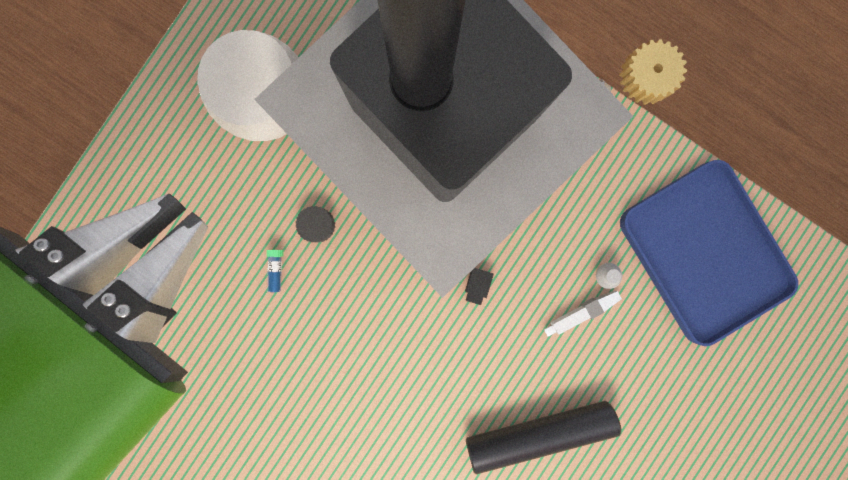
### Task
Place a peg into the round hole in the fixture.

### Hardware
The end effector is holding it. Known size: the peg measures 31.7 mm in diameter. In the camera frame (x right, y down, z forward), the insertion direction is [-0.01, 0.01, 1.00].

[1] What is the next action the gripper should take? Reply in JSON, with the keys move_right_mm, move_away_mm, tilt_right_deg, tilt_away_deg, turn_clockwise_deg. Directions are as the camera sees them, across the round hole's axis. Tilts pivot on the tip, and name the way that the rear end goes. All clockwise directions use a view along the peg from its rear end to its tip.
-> {"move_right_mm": 0.0, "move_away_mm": 0.0, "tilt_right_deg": 0, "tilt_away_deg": 0, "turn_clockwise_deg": 0}
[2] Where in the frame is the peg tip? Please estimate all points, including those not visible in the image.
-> (421, 78)
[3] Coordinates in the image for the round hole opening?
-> (421, 79)
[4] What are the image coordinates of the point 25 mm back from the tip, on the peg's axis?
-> (421, 57)
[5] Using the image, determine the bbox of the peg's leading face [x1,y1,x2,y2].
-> [395, 52, 447, 104]
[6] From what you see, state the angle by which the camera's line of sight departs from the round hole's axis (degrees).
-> 22
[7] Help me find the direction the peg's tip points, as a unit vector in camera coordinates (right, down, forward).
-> [-0.01, 0.01, 1.00]
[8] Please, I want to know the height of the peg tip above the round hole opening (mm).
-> 1
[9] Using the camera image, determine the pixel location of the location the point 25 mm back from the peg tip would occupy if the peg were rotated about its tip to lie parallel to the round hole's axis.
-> (421, 57)
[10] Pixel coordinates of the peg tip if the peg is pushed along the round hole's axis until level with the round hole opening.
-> (421, 79)
